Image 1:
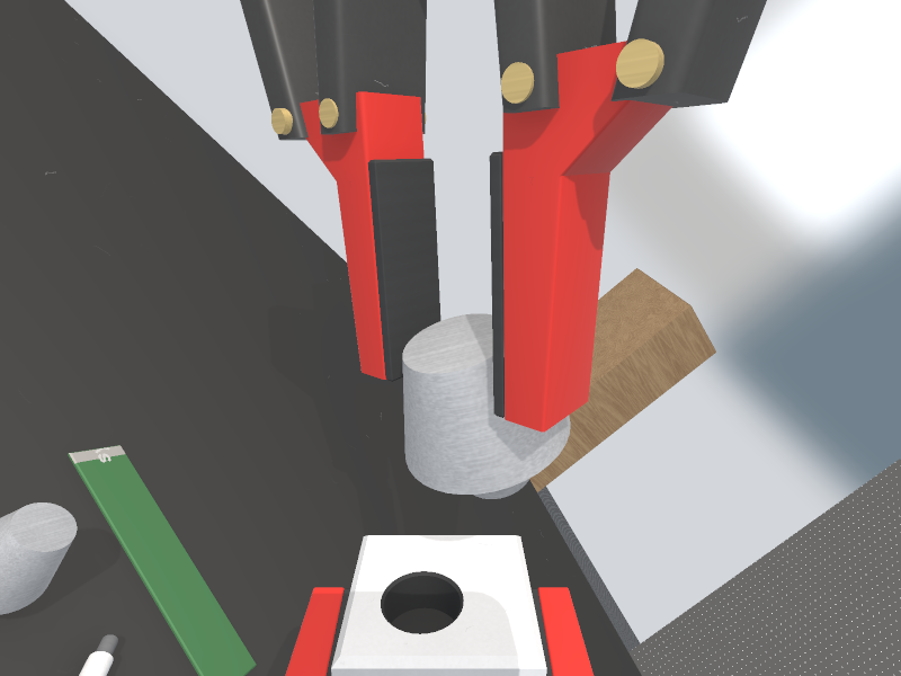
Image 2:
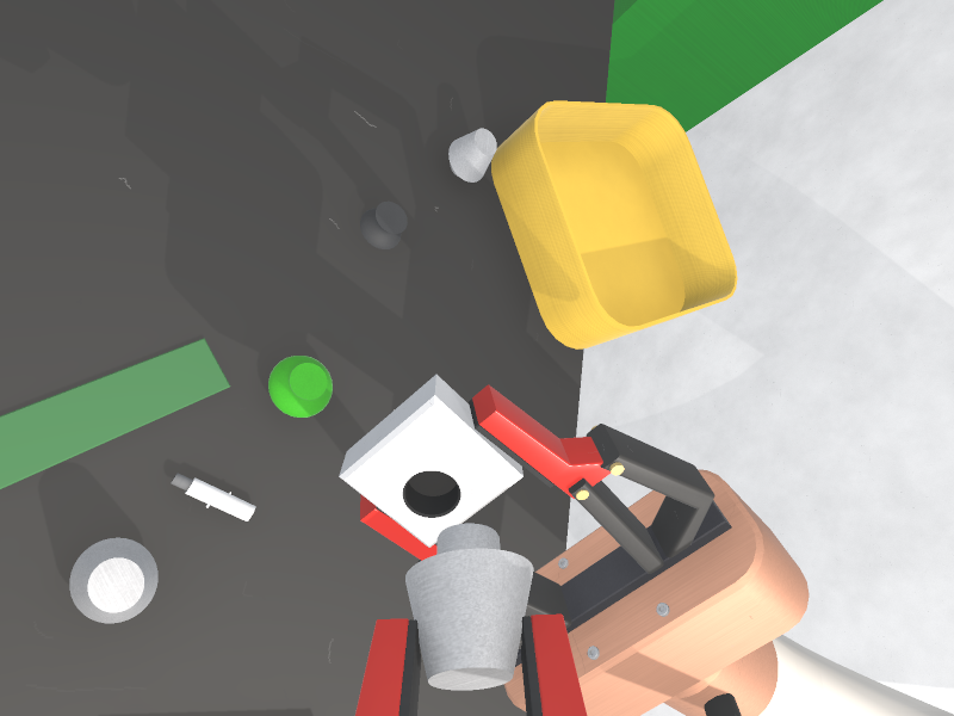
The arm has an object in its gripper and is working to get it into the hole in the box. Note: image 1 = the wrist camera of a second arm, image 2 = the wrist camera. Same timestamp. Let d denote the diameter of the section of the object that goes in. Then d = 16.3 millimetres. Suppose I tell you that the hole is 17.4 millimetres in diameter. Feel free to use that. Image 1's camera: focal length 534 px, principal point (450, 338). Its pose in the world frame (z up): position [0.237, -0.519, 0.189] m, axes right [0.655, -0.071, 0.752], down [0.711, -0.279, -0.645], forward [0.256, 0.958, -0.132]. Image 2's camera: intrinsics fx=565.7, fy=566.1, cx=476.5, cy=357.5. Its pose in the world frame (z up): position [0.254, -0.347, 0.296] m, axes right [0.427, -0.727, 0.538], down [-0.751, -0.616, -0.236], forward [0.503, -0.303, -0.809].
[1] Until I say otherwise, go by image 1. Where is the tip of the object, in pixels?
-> (496, 469)
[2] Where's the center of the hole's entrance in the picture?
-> (422, 600)
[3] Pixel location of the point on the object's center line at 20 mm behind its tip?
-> (473, 397)
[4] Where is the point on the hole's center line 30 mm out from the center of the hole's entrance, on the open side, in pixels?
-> (420, 482)
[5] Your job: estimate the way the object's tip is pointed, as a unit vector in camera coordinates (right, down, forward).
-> [0.26, 0.81, 0.53]
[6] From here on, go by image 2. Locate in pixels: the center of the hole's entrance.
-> (431, 494)
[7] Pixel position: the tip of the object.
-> (468, 537)
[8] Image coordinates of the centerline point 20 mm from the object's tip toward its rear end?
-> (469, 616)
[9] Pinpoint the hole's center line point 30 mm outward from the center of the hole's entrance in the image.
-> (427, 563)
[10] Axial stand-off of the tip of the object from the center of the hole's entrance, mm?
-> 32.8 mm
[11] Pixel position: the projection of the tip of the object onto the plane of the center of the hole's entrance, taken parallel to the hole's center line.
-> (466, 464)
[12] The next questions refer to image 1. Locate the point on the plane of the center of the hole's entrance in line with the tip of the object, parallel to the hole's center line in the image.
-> (493, 597)
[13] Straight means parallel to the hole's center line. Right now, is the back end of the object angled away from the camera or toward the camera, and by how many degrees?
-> Toward the camera, 17 degrees
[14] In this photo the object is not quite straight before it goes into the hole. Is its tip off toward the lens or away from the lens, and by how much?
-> Away from the lens, 17°
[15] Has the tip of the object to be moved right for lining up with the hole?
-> no
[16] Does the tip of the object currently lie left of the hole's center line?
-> no
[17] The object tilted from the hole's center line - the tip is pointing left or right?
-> right
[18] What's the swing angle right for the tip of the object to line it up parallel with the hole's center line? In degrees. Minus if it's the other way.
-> -15
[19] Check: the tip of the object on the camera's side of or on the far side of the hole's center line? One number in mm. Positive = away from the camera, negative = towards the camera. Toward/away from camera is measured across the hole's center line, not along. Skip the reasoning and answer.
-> +1.1
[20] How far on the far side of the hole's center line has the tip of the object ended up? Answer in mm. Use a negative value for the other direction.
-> +1.1
